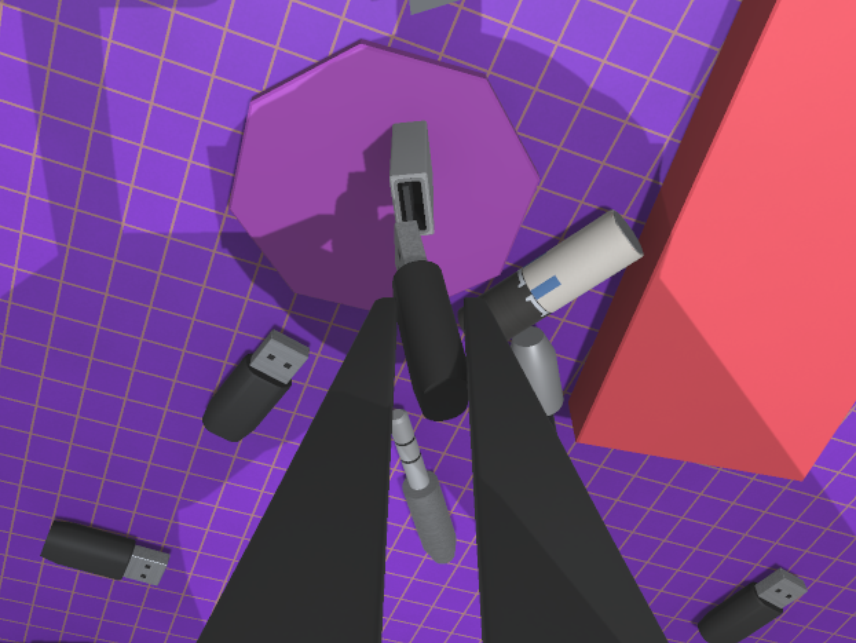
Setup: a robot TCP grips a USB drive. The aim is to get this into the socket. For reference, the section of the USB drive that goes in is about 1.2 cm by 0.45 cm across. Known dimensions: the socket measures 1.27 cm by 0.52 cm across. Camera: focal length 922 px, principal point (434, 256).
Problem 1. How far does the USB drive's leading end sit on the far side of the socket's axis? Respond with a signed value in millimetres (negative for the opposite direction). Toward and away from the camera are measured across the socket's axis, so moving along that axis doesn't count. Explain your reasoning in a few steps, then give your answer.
Leading end at (405, 241), socket at (412, 206)
Gap along the axis ≈ 15.7 mm
Pushed straight in, it lands at (406, 202)
Its miss has a component of 4.2 px to the near side
Scale that way ≈ 3.96 px/mm
Offset = 4.2 / 3.96 = 1.1 mm
Final answer: -1.1
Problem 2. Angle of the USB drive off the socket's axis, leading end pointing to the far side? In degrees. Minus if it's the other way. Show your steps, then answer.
If it were straight, the USB drive would be seen about 33° from end-on
It's seen about 48° from end-on
Its rear end leans 48 - 33 = 15° to the far side, so its leading end points to the near side
Final answer: -15
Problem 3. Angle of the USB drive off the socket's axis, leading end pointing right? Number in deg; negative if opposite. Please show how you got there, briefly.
Leading end at (405, 241)
30 mm back along its center line: (435, 359)
If it were straight, that would be at (402, 333)
The difference has a component of 33.9 px right
At about 5.57 px/mm, that's 33.9 / 5.57 = 6.1 mm
Its rear end leans asin(6.1 / 30) = 12° that way, so its leading end points left
Final answer: -12
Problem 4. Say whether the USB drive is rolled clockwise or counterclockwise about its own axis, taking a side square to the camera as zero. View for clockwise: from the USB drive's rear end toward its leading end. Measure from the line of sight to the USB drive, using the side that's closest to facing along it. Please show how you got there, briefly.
Across its leading end, its midline runs from (394, 242) to (416, 239)
Square to the camera, that would run from (394, 244) to (416, 238)
So it's rolled about 10° clockwise
Final answer: clockwise
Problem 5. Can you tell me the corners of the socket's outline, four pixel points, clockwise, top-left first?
(396, 182), (420, 180), (426, 230), (403, 232)
